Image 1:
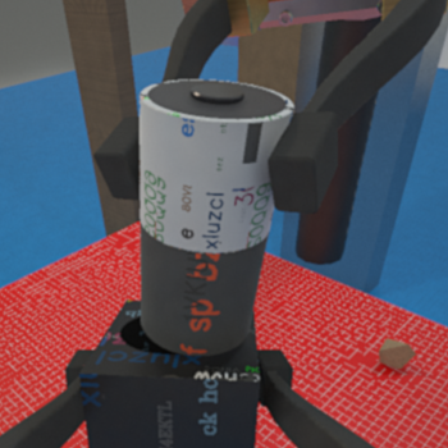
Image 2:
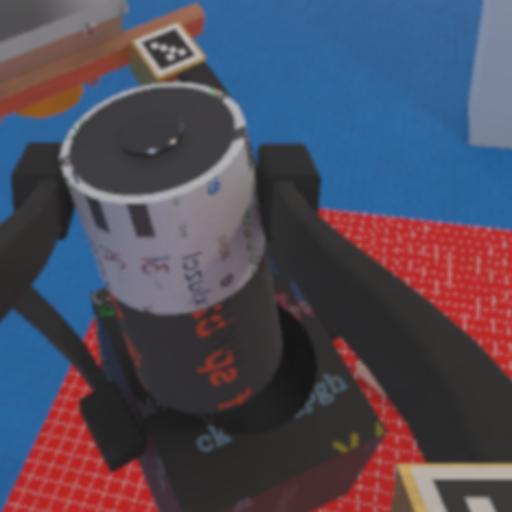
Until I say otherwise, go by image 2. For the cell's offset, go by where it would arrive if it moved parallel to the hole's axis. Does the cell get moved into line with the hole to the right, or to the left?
right

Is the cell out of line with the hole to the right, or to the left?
left

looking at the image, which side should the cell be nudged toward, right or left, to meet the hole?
right

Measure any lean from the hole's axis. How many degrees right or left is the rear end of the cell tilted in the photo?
13° left.

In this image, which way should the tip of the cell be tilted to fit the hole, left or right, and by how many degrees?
Left, 13 degrees

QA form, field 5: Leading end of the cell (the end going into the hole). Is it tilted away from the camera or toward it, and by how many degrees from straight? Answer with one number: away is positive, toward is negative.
-10°

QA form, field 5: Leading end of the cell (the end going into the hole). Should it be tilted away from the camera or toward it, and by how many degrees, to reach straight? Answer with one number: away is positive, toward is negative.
10°
